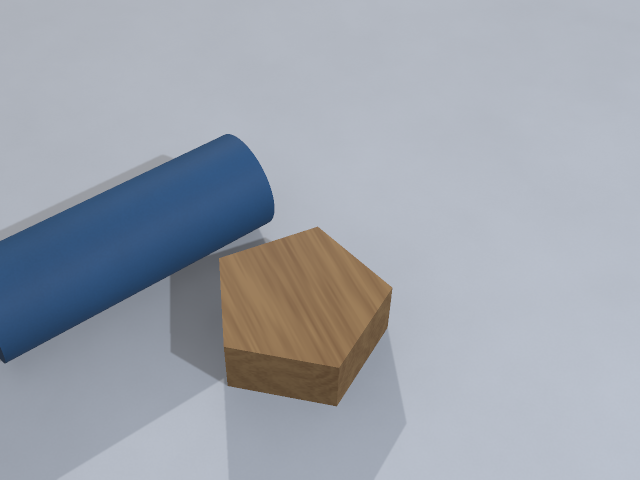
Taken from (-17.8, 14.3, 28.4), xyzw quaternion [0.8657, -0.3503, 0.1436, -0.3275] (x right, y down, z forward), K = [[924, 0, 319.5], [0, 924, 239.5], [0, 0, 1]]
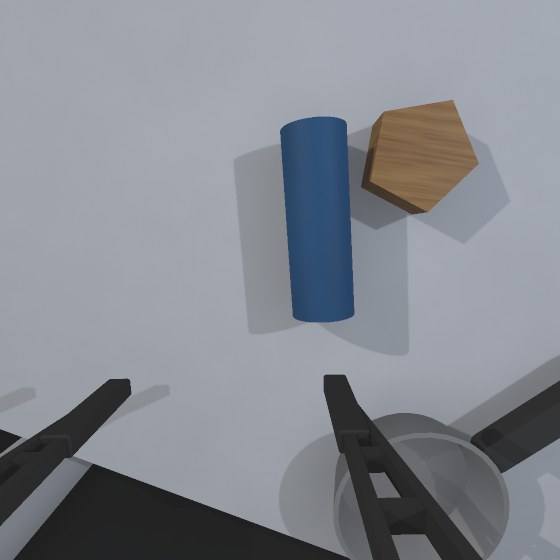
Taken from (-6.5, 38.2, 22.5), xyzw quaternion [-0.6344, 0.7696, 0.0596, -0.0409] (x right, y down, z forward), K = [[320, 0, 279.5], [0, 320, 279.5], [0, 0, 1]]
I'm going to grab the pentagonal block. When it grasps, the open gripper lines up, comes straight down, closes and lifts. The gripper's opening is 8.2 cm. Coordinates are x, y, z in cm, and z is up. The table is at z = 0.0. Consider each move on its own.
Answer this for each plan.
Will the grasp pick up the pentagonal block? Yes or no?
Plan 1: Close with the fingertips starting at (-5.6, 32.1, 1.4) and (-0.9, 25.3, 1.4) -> Yes
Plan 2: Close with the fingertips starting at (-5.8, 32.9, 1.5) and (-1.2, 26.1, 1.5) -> Yes
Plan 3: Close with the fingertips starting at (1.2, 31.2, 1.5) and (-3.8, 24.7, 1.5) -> No
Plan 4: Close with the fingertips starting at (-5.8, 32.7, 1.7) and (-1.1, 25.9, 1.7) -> Yes
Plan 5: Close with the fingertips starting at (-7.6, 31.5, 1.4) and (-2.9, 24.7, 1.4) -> Yes
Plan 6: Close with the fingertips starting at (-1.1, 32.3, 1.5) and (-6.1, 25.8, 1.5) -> Yes
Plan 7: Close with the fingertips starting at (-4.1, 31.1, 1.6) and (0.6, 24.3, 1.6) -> No
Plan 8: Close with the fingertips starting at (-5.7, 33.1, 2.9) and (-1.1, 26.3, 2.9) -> No
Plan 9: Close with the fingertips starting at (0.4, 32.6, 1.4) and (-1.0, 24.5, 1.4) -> No
